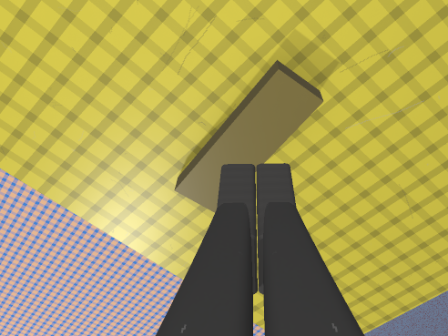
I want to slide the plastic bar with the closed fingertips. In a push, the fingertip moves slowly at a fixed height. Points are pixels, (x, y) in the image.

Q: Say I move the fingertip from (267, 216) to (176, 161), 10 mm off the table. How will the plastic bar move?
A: It slides, and turns clockwise by about 45° (seen from above).
